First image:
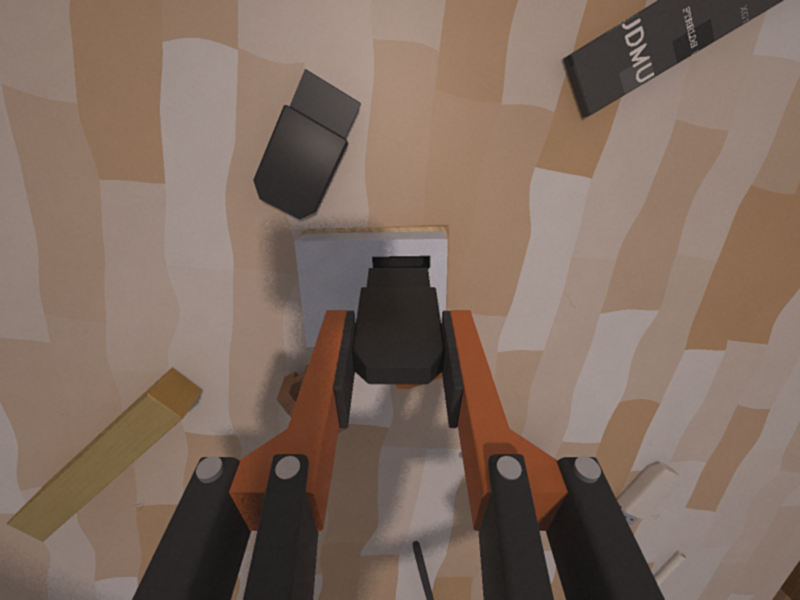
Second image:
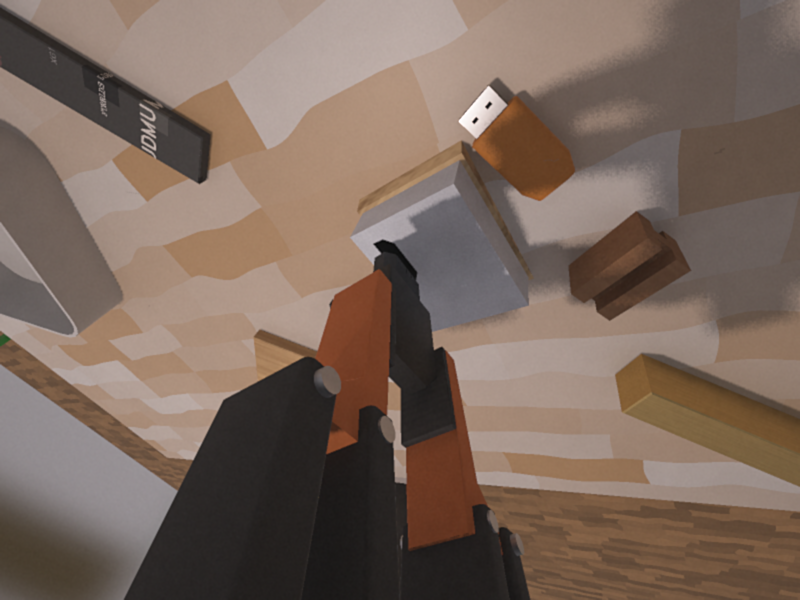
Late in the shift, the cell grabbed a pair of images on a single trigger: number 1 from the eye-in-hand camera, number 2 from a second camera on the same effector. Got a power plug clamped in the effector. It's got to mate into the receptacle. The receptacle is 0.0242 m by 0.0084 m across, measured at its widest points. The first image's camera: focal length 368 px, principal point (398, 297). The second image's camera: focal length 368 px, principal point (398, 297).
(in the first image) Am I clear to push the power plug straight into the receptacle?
Not yet. Tilt the power plug's back end 16 deg toward the camera, pivoting on its leading end. Move the power plug 1 mm right and 2 mm toward the camera. Then slide it straight in.
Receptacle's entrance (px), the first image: (401, 265)
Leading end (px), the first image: (398, 276)
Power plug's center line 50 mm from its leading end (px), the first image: (398, 369)
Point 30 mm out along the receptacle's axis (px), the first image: (401, 288)
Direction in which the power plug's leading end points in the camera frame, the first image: [0.00, -0.59, 0.81]
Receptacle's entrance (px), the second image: (398, 261)
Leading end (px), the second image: (399, 274)
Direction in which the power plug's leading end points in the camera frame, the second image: [0.00, -0.59, 0.81]
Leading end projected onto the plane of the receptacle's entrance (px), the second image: (403, 261)
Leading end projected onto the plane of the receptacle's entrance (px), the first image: (398, 270)
